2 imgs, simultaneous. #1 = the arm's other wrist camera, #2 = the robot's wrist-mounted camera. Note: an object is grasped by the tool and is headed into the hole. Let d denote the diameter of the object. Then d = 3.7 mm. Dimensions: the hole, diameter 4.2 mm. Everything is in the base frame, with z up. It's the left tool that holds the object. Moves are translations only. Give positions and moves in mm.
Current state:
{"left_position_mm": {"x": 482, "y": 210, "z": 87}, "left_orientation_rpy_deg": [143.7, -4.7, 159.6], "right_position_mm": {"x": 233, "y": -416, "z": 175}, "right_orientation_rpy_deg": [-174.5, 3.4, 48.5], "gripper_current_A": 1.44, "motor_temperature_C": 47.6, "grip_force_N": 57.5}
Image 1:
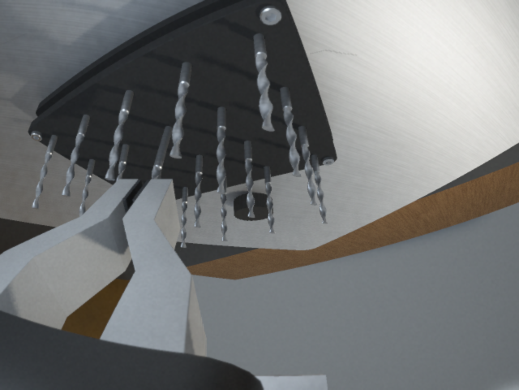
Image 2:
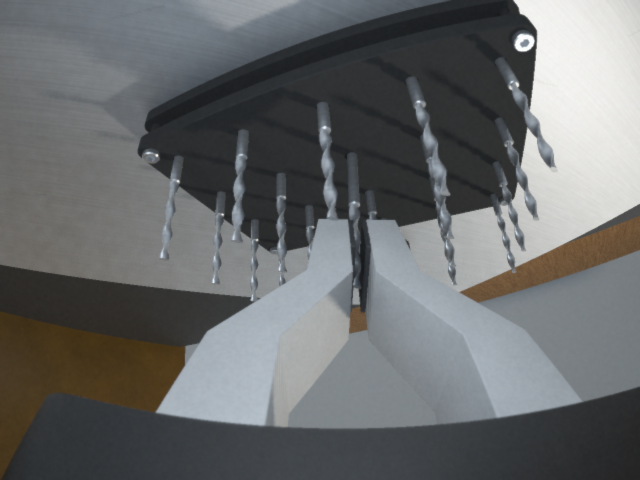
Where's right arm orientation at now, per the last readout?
[-174.5, 3.4, 48.5]
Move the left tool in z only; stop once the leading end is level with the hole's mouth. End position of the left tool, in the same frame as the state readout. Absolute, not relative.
{"x": 482, "y": 210, "z": 87}
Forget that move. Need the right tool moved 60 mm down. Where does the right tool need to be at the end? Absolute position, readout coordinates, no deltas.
{"x": 233, "y": -416, "z": 115}
